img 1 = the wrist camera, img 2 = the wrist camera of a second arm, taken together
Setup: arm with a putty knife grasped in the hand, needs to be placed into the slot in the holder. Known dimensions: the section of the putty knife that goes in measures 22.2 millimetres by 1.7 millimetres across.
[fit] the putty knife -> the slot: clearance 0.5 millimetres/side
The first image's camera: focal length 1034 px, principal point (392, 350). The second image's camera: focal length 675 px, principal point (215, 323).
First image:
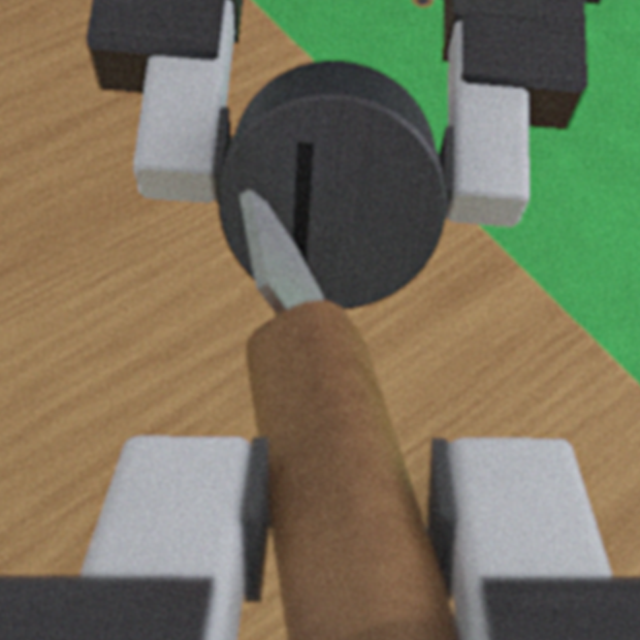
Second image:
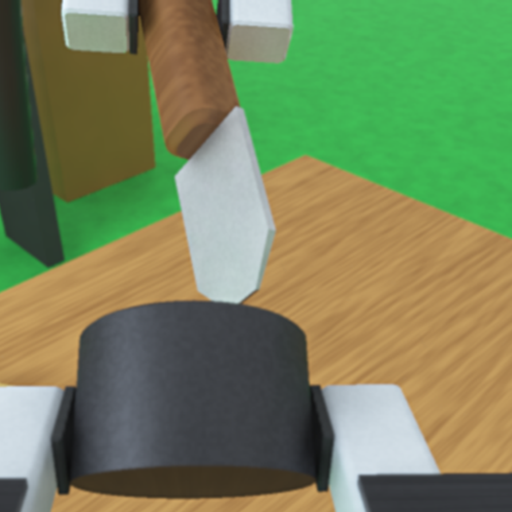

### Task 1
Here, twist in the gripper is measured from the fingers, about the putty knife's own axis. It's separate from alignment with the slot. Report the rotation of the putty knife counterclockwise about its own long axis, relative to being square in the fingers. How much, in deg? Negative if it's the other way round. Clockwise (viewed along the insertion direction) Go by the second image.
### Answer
29
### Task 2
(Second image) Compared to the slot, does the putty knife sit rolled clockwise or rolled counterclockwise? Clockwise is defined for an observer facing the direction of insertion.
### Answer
Counterclockwise
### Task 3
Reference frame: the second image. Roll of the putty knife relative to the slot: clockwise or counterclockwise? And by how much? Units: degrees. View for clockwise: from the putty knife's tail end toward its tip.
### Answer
34° counterclockwise
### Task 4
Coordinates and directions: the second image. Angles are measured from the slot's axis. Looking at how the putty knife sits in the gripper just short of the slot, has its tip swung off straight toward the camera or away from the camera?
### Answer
Its tip has swung 4° toward the camera.
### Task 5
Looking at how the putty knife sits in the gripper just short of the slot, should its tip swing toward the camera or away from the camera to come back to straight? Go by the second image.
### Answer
Its tip should swing 4° away from the camera.
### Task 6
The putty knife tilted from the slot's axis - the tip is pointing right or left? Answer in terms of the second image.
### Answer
Right
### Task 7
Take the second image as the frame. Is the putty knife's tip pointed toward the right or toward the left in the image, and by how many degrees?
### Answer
Toward the right, 10°
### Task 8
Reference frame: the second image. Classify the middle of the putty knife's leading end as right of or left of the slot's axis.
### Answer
Right
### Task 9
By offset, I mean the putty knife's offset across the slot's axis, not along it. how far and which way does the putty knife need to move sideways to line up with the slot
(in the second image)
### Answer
3.7 mm left
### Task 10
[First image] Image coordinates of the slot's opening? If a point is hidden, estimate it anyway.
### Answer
(301, 208)
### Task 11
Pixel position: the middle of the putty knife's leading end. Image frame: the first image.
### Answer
(277, 223)
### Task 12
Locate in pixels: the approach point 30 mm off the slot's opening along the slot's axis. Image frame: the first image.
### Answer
(293, 284)
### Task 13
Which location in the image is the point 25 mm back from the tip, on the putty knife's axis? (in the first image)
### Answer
(295, 303)
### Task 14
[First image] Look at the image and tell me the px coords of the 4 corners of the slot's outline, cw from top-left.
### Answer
(297, 141), (314, 142), (306, 271), (290, 270)
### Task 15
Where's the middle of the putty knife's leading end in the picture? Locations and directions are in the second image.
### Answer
(243, 300)
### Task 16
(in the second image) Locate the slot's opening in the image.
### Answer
(223, 342)
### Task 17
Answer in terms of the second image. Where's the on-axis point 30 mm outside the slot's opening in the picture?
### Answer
(220, 193)
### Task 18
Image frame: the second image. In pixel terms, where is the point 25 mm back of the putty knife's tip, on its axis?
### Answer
(217, 188)
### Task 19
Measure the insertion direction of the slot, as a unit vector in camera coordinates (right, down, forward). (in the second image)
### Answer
[0.01, 0.93, -0.36]
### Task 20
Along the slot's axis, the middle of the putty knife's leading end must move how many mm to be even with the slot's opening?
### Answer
7.9 mm
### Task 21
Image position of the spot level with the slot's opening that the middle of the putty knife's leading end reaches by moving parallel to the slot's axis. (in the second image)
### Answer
(244, 342)
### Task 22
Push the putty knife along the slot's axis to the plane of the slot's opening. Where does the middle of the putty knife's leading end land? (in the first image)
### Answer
(280, 206)
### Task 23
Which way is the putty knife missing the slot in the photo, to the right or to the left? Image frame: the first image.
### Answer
It's missing it to the left.
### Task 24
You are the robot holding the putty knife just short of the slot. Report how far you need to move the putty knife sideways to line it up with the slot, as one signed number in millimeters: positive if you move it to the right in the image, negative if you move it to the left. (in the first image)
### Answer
+3.7 mm
